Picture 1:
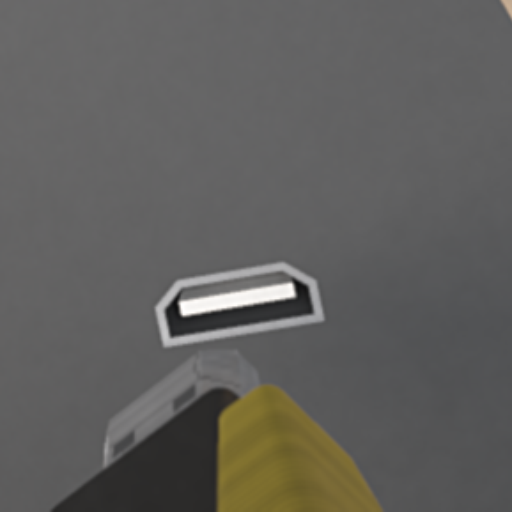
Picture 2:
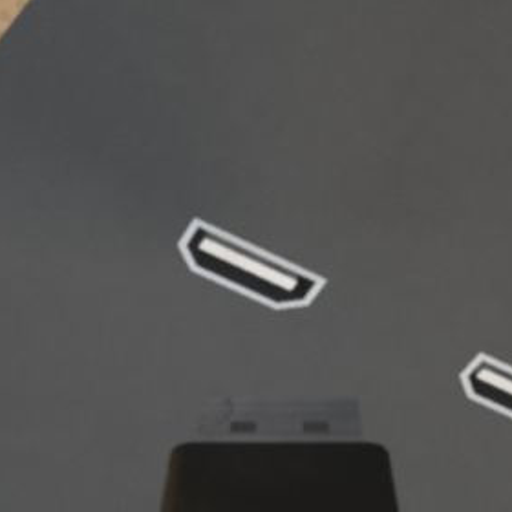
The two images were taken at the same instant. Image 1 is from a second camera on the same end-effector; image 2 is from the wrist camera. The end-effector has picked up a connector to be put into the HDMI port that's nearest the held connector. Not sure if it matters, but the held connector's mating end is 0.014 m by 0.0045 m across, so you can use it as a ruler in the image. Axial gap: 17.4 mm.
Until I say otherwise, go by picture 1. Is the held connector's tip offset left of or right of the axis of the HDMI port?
left
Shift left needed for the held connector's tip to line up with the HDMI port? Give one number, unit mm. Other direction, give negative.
-4.7
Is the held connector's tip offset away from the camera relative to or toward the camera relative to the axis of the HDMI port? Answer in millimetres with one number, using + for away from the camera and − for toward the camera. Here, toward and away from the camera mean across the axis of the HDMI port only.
1.4
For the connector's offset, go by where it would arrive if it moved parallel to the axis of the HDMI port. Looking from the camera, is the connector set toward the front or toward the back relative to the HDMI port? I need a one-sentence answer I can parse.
It is set toward the back.
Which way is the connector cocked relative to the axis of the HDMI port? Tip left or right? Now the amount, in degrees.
left, 6°
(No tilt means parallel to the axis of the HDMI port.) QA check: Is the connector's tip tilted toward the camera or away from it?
The tip is tilted 10° toward the camera.
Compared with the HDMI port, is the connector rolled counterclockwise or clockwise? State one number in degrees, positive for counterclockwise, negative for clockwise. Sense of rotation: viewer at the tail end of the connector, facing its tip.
29
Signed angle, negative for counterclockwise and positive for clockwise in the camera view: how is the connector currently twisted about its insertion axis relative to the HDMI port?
-29°
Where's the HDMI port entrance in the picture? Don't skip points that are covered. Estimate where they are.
(236, 302)
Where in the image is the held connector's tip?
(172, 401)
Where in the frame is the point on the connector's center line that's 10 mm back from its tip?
(175, 498)
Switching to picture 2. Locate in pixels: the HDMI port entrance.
(247, 269)
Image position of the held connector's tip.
(279, 417)
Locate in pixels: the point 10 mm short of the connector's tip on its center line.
(279, 498)
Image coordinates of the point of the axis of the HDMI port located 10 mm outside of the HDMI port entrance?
(239, 336)
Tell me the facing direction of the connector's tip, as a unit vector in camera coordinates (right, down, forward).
[0.00, -0.27, 0.96]
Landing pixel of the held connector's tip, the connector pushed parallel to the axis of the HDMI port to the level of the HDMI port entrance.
(287, 288)
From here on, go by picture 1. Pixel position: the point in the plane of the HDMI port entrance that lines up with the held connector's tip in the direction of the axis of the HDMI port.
(187, 310)
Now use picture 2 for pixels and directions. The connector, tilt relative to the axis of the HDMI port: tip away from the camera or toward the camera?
away
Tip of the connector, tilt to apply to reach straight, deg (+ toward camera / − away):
12°
